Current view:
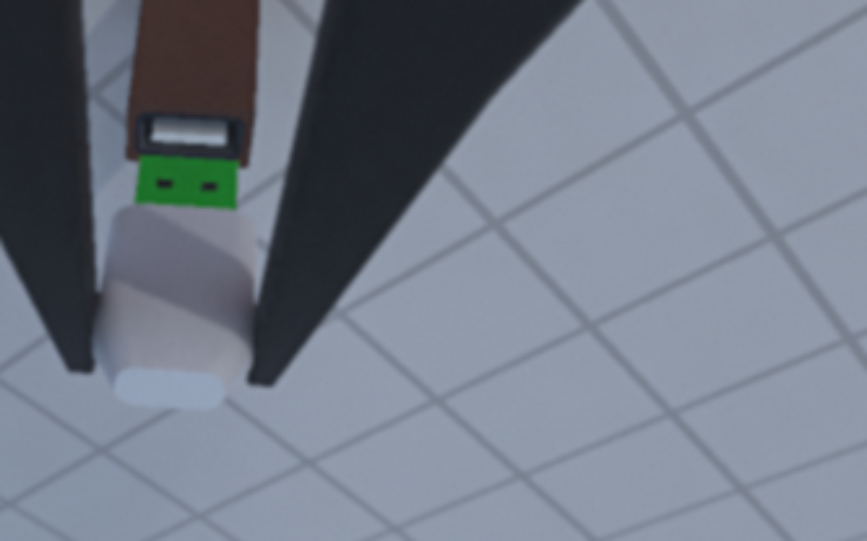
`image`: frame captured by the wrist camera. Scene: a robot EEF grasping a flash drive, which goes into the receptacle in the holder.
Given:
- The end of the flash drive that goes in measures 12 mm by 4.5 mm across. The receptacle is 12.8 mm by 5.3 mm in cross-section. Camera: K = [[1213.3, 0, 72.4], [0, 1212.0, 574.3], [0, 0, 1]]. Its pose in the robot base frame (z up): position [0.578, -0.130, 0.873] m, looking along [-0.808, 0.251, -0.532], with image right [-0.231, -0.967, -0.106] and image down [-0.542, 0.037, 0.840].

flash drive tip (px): (188, 173)
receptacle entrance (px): (189, 136)
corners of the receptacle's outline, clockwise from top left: (141, 116), (239, 122), (235, 156), (140, 150)
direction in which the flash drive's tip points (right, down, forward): [0.11, -0.79, 0.61]
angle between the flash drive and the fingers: 66 deg
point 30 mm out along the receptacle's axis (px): (175, 300)
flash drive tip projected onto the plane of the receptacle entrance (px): (193, 102)
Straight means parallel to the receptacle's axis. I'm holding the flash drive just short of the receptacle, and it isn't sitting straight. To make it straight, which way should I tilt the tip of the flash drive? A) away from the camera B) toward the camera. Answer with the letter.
B
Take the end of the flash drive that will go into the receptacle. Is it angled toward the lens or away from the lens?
Away from the lens
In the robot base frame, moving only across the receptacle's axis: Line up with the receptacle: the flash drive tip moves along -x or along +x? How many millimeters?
-x, 5 mm
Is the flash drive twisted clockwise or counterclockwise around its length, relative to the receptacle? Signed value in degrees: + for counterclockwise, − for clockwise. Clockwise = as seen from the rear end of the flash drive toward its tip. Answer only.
0
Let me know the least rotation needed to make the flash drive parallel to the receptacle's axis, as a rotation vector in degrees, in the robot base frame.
[-1, -5, 0]
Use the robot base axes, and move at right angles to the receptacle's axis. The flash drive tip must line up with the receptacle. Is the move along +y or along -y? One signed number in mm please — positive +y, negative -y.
1
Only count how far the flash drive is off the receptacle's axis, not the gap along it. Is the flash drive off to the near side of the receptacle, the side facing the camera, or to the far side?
near
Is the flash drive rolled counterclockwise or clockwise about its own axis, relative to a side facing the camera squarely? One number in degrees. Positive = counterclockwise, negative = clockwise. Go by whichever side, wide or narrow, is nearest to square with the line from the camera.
0
